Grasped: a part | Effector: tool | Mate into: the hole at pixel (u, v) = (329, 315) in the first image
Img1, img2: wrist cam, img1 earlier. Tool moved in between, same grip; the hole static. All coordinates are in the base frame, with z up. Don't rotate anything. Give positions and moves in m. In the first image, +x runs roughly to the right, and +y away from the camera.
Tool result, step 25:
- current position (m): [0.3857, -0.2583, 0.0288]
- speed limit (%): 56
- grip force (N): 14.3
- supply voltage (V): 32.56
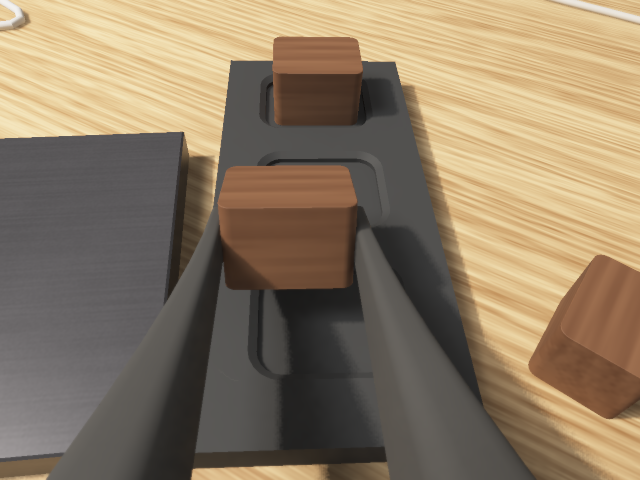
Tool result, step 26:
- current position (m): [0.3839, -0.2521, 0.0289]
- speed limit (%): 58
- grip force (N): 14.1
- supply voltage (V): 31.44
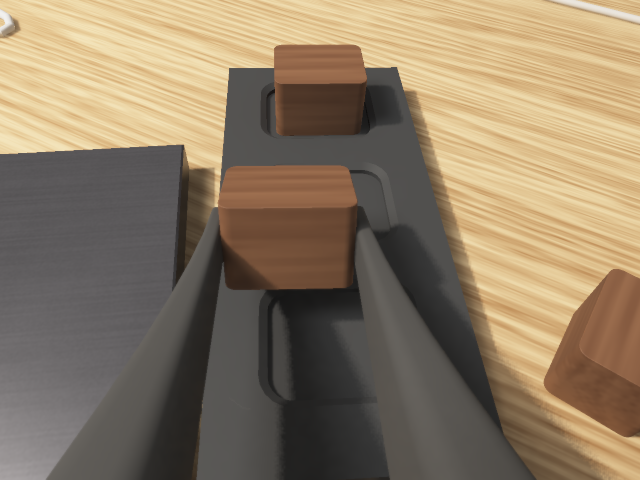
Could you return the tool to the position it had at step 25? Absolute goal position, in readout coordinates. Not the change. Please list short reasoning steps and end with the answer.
Now at [0.3839, -0.2521, 0.0289]
Move by [0.0018, -0.0062, -0.0001]
x: 0.3839 + 0.0018 = 0.3857
y: -0.2521 - 0.0062 = -0.2583
z: 0.0289 - 0.0001 = 0.0288
=> [0.3857, -0.2583, 0.0288]

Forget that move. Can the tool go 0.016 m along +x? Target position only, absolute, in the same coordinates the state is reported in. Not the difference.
[0.3999, -0.2521, 0.0289]
